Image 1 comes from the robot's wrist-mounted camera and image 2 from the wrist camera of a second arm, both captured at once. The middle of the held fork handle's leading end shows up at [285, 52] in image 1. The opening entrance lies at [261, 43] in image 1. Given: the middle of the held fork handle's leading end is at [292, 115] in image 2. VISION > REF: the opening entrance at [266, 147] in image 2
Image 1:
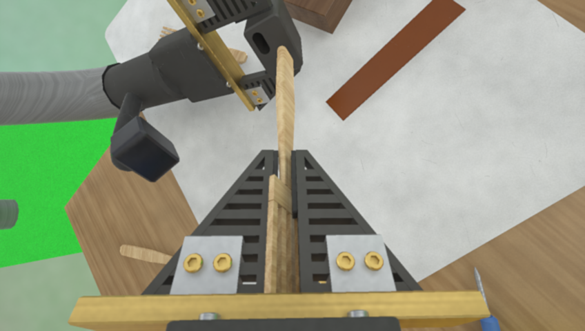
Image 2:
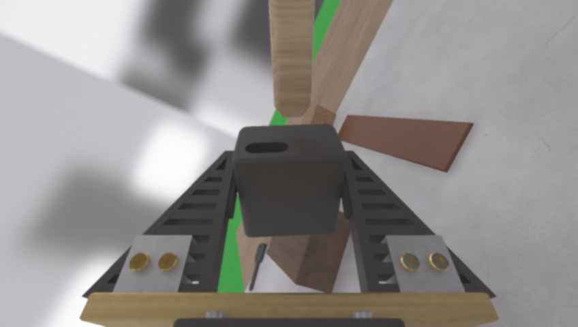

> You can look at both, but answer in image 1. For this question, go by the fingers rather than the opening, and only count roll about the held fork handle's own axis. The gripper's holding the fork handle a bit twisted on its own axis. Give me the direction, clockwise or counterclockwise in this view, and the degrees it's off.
Counterclockwise, 31°

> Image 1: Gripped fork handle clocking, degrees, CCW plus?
+31°

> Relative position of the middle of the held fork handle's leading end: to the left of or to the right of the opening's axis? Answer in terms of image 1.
Right

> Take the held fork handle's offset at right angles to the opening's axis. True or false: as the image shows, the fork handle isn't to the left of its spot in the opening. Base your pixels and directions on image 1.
True

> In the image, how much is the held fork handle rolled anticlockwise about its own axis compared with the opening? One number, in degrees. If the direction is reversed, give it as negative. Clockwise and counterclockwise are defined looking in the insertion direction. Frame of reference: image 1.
3

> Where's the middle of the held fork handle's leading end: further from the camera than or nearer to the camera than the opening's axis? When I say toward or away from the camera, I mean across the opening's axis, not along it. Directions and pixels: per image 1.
Further

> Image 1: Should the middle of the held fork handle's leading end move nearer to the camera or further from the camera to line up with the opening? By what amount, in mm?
Nearer, 1 mm

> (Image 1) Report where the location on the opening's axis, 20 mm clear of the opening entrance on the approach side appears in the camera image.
[259, 59]

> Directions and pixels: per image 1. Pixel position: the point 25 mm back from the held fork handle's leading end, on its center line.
[285, 74]

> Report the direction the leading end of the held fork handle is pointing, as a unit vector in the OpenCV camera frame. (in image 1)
[-0.02, -0.77, 0.63]

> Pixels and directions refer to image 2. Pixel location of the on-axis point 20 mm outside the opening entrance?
[262, 89]

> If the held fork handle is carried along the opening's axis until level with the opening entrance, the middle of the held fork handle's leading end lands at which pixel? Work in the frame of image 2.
[292, 130]

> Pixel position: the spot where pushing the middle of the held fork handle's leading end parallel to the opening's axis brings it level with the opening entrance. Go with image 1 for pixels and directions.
[285, 48]

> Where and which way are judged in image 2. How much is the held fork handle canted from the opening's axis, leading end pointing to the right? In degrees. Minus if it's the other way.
0

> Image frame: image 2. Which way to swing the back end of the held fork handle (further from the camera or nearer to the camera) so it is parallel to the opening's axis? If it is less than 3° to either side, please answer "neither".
neither
